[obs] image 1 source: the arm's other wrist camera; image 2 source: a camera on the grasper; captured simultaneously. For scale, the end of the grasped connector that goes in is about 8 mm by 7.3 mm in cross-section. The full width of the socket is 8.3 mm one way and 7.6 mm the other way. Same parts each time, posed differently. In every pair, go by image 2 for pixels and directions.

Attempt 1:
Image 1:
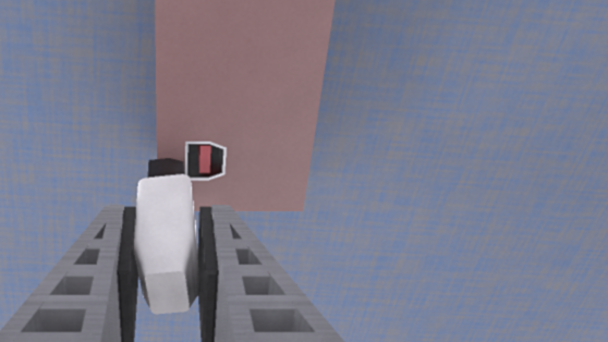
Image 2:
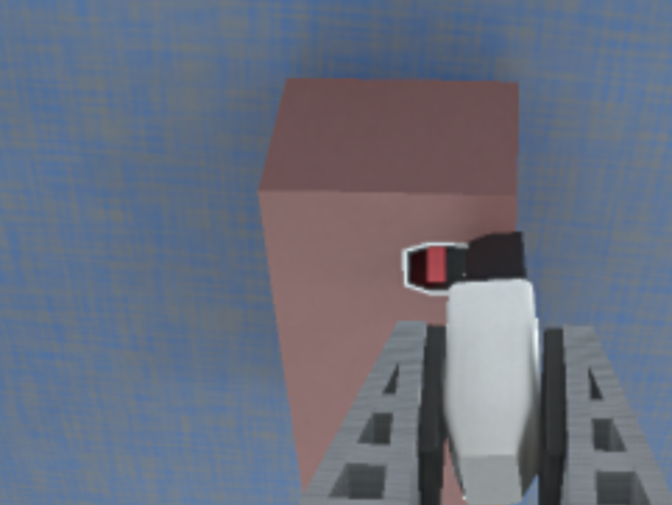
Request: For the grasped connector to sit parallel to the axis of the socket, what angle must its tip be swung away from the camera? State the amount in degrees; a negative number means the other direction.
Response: -1
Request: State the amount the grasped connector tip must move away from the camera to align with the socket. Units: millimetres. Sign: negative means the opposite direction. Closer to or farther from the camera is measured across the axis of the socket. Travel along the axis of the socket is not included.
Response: +3.2
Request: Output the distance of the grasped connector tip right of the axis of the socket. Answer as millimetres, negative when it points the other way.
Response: +7.9
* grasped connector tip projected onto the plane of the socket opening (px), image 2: (497, 254)

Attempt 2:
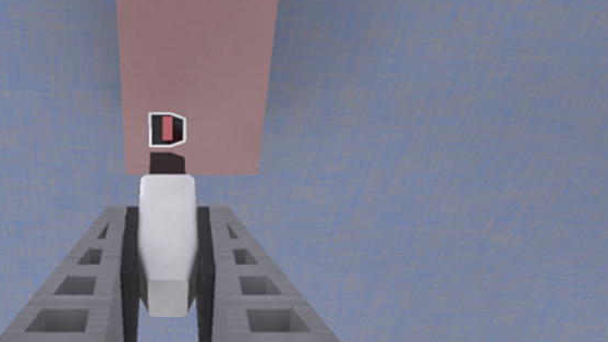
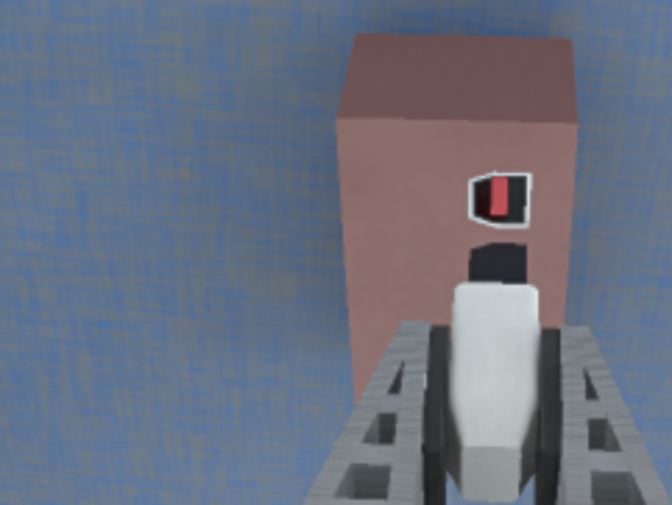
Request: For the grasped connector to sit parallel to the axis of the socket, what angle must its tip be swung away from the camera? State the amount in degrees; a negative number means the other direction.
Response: 0
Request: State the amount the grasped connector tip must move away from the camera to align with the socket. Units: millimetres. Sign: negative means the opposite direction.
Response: 0.0
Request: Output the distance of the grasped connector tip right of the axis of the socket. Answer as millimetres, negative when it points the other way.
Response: 0.0
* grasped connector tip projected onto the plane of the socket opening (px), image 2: (499, 199)

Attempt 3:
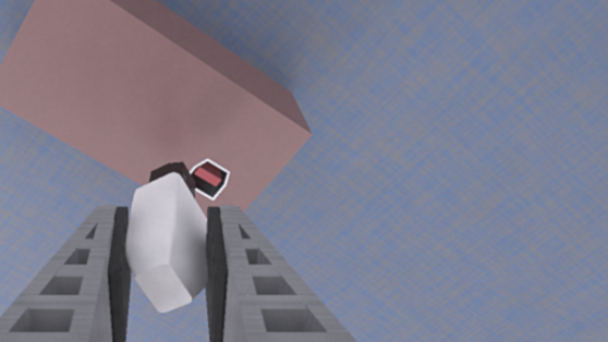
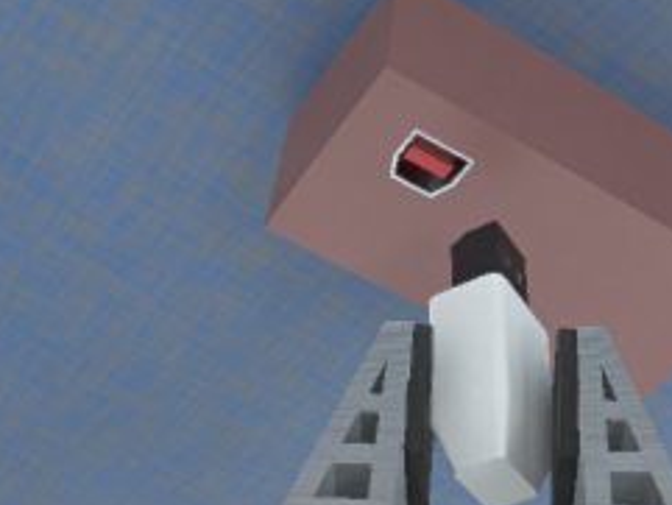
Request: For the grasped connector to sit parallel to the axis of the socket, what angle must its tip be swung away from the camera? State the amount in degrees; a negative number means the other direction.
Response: +2
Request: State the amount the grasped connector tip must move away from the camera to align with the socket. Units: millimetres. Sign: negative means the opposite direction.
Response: -5.3
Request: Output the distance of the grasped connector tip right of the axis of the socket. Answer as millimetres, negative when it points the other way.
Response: +8.3
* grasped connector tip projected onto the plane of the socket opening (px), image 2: (487, 200)

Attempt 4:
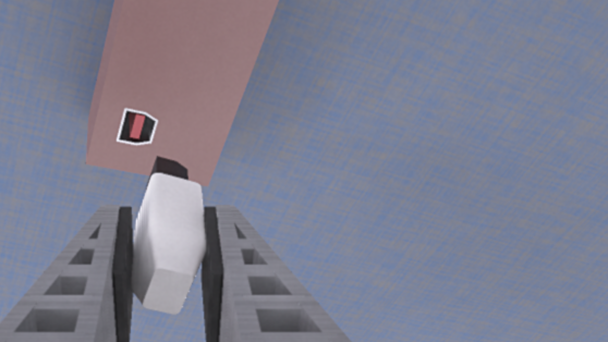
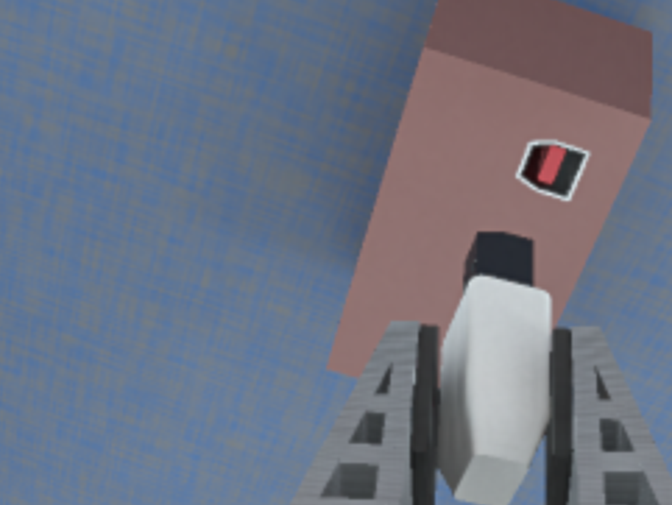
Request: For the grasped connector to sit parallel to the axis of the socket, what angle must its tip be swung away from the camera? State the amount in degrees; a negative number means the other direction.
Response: +3
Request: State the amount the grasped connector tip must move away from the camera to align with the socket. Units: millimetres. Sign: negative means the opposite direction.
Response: 0.0
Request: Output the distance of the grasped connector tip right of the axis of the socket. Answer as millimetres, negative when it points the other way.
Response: -5.6
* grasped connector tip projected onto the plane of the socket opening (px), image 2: (512, 162)

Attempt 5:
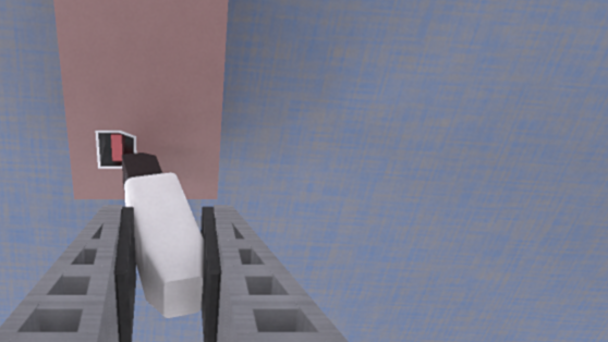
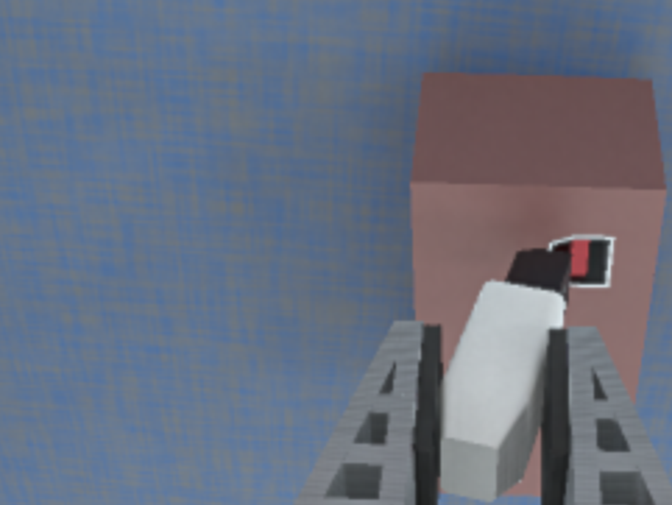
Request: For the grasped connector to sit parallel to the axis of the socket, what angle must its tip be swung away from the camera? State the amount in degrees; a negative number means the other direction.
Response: -7
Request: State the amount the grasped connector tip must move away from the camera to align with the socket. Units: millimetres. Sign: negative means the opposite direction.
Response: +2.3
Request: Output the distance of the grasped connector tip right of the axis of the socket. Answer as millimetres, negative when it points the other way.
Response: -4.8
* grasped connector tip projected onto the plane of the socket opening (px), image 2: (543, 249)

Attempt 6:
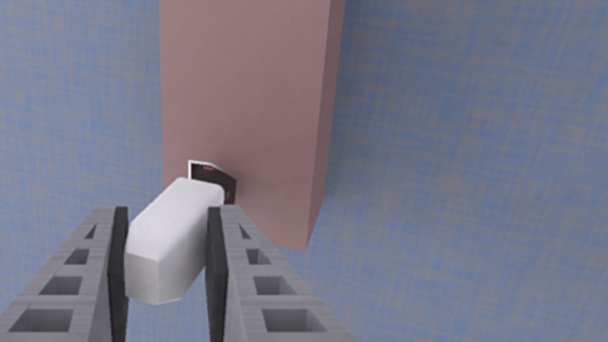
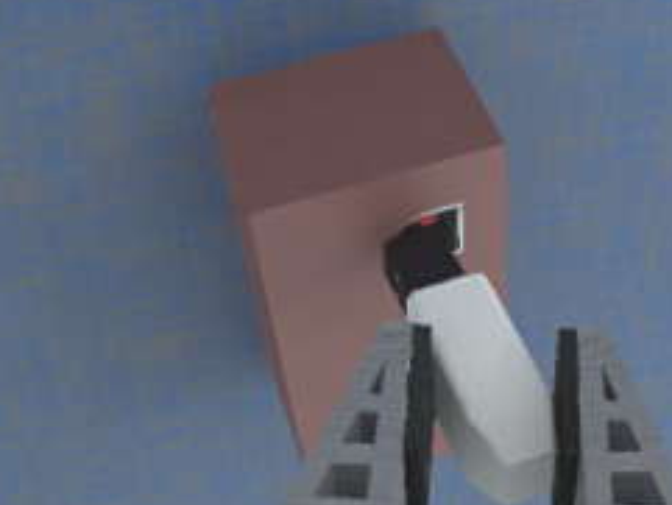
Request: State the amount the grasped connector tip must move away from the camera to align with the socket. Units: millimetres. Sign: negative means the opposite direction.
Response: +1.0
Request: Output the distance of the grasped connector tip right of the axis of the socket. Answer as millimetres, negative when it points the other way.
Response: -3.3
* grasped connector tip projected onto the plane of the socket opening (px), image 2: (406, 242)
